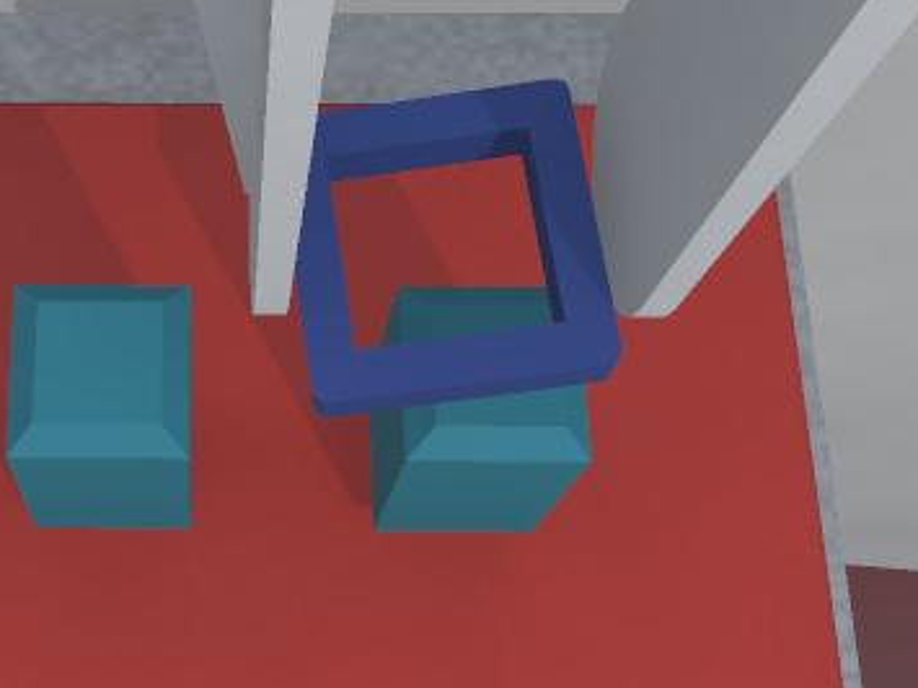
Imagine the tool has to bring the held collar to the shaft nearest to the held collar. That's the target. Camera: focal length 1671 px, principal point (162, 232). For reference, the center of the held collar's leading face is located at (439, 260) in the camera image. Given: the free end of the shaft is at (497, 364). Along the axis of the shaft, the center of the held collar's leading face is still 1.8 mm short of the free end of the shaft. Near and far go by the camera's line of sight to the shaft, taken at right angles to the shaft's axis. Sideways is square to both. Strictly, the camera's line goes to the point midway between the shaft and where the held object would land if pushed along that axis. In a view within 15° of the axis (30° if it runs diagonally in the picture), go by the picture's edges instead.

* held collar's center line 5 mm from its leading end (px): (442, 239)
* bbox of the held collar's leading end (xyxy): [277, 105, 614, 420]
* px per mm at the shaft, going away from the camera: 13.2
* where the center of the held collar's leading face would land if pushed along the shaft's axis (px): (436, 269)
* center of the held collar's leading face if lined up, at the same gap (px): (501, 356)
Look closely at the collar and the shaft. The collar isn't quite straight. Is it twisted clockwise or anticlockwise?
anticlockwise
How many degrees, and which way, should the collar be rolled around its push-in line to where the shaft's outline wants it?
6.8° clockwise.
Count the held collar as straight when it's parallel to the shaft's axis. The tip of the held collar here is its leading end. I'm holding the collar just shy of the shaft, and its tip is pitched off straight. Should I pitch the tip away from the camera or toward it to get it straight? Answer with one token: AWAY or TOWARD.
TOWARD
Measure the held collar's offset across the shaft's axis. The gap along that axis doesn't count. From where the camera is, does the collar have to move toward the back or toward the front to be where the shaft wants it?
front
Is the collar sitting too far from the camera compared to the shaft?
Yes
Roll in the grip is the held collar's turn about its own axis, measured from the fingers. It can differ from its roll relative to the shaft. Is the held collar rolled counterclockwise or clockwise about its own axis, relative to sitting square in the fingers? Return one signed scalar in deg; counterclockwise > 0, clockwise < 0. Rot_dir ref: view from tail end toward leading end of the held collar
7.0
